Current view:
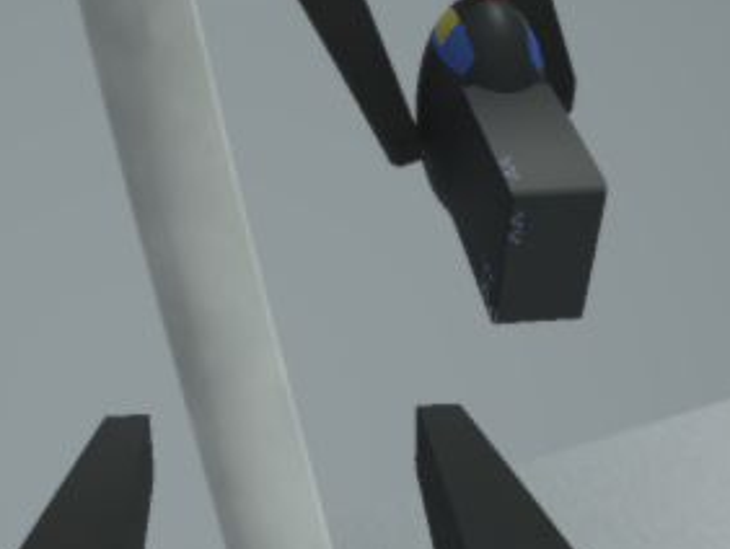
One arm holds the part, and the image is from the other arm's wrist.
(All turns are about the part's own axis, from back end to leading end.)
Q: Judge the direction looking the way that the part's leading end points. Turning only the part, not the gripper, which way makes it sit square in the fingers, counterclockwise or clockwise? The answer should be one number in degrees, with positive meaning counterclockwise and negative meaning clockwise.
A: -16.2
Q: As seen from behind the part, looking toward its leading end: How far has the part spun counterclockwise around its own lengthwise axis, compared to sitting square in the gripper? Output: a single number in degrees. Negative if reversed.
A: 16.2
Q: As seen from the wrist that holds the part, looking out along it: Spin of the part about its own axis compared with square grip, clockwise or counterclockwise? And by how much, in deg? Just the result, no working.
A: 16.2 degrees counterclockwise
